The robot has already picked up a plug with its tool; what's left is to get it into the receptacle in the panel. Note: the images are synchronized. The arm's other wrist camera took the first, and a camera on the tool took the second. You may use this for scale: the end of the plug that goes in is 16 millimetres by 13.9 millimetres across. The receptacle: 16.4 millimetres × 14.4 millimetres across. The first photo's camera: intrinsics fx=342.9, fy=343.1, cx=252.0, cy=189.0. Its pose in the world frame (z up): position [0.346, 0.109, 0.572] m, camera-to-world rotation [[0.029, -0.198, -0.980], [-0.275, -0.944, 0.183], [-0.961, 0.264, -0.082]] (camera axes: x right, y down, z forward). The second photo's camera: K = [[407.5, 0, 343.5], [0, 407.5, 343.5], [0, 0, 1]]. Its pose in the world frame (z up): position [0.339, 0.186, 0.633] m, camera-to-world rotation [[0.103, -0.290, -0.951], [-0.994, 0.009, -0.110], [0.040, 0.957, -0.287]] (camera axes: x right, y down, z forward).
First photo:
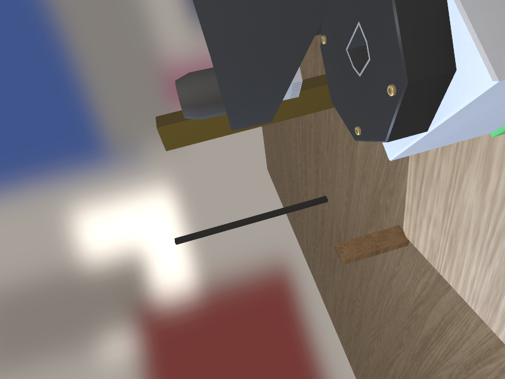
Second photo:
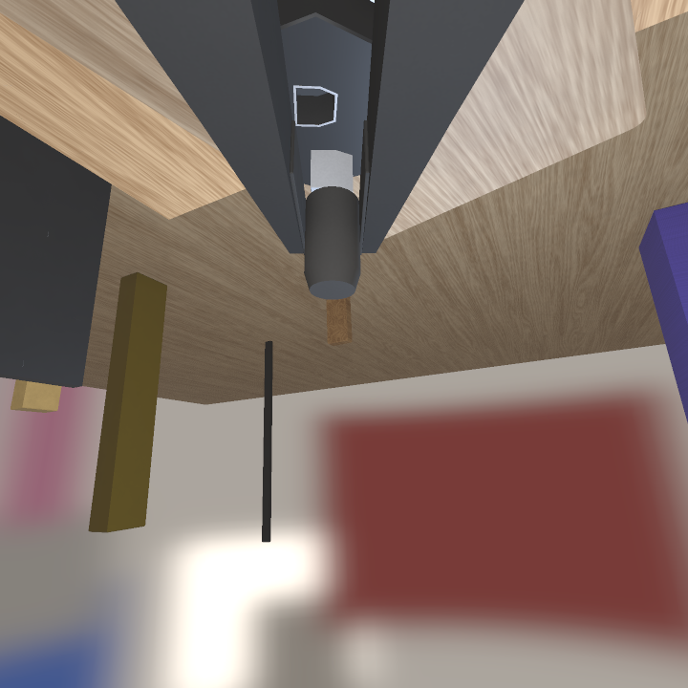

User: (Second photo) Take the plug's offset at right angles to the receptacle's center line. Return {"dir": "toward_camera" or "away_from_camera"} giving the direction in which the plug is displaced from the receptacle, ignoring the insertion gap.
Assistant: {"dir": "toward_camera"}
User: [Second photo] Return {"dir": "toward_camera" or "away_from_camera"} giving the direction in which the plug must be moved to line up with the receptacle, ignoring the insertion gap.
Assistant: {"dir": "away_from_camera"}
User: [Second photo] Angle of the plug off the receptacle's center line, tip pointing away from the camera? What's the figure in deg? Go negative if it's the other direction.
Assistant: +0.1
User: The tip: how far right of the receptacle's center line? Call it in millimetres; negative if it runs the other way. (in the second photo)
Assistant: +5.5
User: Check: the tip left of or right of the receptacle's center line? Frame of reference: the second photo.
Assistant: Right
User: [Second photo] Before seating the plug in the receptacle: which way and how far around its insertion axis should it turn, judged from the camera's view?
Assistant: clockwise 4.2°
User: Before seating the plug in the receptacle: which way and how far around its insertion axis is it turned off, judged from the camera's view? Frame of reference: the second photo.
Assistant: counterclockwise 4.2°
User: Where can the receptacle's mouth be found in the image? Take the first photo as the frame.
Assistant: (358, 52)
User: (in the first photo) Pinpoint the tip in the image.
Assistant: (296, 74)
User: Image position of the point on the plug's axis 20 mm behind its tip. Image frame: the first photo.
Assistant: (248, 85)
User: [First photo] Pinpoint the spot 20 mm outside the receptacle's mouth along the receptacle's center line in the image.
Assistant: (314, 63)
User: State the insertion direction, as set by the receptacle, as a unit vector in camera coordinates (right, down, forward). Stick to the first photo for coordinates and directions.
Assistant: [0.96, -0.26, 0.08]
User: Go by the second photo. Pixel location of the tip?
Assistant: (332, 166)
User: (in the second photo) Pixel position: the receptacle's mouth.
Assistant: (315, 107)
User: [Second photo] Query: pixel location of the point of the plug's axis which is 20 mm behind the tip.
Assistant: (332, 215)
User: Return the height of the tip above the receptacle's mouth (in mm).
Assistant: 30.2
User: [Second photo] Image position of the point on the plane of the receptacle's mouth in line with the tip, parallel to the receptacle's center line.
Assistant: (329, 99)
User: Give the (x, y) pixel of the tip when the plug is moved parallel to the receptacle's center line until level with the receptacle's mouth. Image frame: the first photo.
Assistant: (365, 57)
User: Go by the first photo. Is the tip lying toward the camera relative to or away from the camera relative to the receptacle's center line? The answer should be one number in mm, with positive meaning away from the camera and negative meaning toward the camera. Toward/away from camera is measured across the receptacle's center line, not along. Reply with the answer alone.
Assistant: -6.0
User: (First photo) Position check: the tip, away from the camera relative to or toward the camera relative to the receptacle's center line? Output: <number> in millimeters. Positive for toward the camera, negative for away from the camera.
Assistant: +6.0
